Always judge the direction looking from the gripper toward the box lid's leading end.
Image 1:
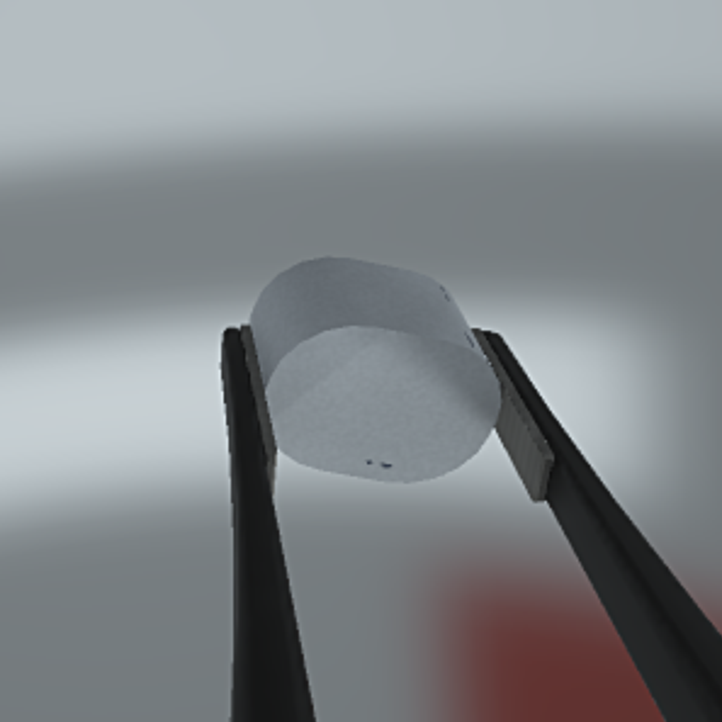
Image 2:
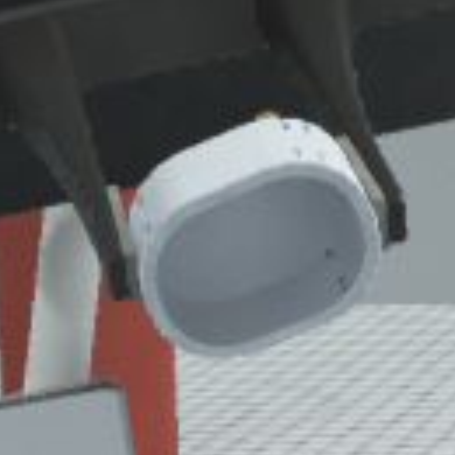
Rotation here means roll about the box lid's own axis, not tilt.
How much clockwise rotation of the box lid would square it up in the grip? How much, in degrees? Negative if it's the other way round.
-12.2
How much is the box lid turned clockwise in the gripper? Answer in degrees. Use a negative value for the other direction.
12.2
